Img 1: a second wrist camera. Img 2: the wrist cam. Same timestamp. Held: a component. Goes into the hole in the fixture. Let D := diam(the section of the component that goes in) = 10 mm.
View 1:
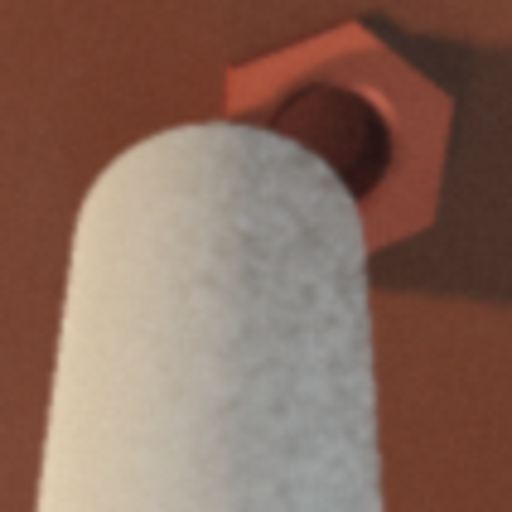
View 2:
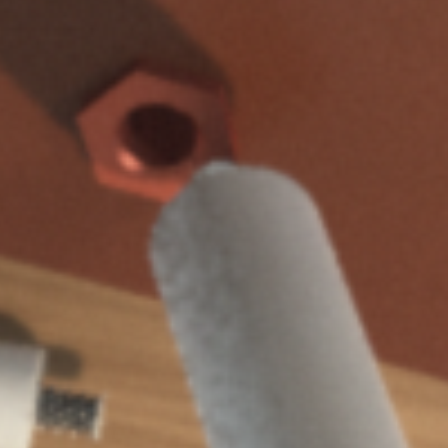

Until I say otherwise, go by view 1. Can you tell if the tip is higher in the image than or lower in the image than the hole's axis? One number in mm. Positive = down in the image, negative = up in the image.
1.2
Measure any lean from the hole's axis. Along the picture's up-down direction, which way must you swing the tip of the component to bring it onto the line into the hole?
Downward
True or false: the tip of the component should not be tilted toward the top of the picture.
True
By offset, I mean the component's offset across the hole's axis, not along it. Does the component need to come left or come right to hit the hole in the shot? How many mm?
Right, 10.4 mm
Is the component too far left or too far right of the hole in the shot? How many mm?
Left, 10.4 mm
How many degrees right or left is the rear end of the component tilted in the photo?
6° left.
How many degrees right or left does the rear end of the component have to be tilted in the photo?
6° right.
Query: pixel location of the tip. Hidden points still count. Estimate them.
(222, 174)
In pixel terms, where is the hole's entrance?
(334, 149)
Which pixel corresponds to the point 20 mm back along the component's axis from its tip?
(218, 295)
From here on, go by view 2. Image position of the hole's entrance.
(157, 140)
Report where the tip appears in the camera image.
(218, 192)
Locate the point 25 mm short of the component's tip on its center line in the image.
(252, 289)
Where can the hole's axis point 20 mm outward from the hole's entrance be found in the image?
(137, 232)
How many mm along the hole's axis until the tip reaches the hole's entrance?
4.1 mm
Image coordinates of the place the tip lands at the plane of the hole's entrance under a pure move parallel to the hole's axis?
(221, 174)
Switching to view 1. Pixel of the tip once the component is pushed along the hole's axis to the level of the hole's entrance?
(218, 165)
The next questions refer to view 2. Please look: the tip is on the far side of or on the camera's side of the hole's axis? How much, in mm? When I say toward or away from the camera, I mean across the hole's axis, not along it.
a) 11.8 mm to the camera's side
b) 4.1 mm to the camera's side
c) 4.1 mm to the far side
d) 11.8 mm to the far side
c
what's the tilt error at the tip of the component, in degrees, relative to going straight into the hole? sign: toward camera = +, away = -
-11°
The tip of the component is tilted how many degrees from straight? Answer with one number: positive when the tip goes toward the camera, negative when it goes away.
-11°
